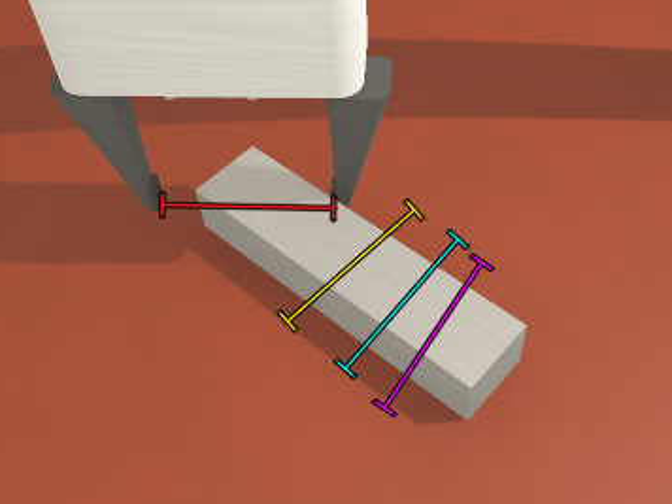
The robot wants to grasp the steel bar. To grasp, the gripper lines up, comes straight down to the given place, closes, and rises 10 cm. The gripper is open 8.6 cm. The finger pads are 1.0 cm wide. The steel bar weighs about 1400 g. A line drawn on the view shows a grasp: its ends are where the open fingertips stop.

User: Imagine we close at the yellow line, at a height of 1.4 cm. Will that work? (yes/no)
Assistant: yes
